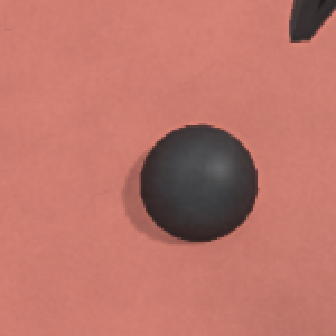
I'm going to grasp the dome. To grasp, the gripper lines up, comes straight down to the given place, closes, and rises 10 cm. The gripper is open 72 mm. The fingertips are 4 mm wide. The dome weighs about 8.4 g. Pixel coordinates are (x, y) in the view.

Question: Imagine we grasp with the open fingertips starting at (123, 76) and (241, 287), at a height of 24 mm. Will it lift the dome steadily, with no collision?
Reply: No.
